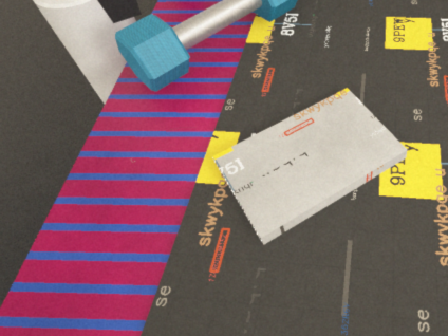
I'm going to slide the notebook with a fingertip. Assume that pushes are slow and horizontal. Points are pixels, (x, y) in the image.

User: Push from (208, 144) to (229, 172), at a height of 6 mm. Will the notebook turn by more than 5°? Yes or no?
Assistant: Yes
